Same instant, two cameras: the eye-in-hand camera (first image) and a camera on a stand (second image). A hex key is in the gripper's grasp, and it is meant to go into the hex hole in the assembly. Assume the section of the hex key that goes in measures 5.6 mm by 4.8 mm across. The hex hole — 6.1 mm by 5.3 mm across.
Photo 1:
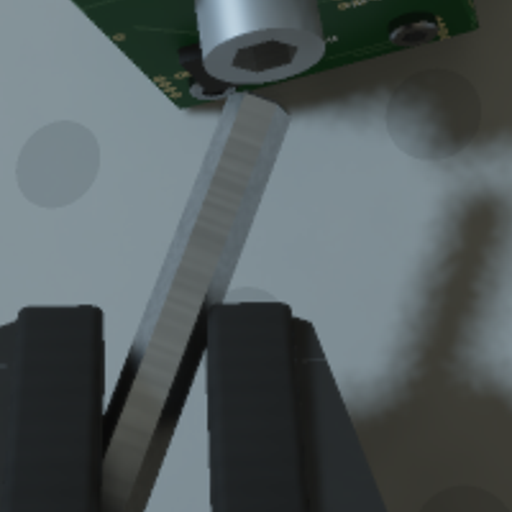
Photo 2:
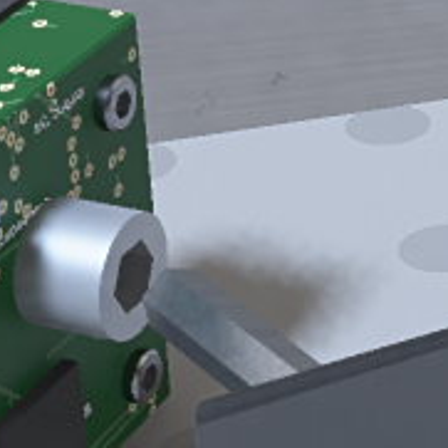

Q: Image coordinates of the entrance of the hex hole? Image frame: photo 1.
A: [264, 56]

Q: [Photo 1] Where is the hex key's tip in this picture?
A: [261, 102]

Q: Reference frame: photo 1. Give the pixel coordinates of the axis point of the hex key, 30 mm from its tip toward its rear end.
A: [127, 455]

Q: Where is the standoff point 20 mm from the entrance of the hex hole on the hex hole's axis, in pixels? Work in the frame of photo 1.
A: [301, 285]

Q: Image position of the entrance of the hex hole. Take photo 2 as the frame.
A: [133, 276]

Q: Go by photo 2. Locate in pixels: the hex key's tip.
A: [170, 295]

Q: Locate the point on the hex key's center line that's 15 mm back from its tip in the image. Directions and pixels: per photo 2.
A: [272, 375]

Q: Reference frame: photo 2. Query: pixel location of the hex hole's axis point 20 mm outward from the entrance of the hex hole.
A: [361, 321]

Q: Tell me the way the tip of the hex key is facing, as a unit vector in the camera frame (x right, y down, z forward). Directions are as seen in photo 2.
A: [-0.65, -0.27, 0.71]

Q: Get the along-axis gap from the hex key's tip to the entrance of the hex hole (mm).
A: 3.8 mm

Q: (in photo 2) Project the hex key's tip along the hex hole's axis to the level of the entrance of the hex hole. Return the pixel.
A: [127, 287]

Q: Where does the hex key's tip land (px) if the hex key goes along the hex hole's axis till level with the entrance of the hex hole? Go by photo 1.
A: [255, 61]

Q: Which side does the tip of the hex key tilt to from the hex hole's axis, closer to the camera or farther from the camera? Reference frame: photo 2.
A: farther

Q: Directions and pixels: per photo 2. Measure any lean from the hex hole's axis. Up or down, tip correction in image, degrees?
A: Down 17°

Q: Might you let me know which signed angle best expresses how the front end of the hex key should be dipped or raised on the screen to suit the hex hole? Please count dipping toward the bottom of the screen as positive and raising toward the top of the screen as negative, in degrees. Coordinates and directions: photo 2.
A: +17°

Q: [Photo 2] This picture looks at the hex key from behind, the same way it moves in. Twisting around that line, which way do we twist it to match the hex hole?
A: Counterclockwise.

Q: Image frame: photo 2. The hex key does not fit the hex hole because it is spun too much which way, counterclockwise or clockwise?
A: clockwise

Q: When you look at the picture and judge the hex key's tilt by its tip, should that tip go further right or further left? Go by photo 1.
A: The tip should go further left.

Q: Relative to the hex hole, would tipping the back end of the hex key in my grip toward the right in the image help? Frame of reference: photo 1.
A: Yes
